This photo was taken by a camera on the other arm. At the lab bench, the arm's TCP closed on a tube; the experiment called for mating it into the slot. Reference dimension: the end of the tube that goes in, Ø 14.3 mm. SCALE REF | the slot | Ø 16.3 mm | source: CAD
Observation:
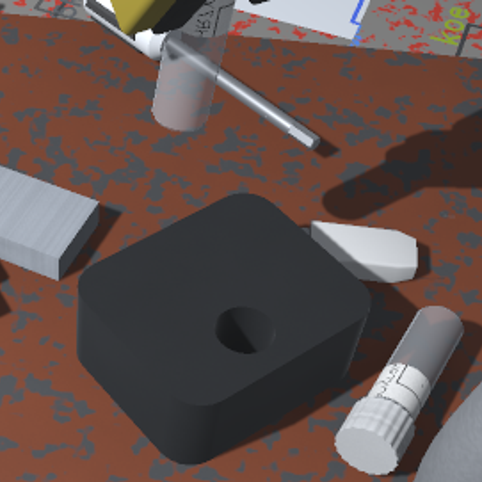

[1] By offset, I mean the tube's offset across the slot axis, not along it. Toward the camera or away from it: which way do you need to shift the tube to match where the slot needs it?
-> Toward
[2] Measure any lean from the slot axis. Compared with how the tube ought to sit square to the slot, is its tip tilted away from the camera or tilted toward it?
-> Toward it
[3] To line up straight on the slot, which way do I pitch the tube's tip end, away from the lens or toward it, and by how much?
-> Away from the lens, 5°
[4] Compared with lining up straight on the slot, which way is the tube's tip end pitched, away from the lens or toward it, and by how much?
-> Toward the lens, 5°
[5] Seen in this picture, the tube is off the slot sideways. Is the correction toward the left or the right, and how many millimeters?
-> Toward the right, 26 mm
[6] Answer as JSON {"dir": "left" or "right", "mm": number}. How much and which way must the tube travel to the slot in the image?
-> {"dir": "right", "mm": 26}
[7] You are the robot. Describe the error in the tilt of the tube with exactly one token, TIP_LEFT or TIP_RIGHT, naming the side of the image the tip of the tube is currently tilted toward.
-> TIP_LEFT
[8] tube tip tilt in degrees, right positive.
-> -5
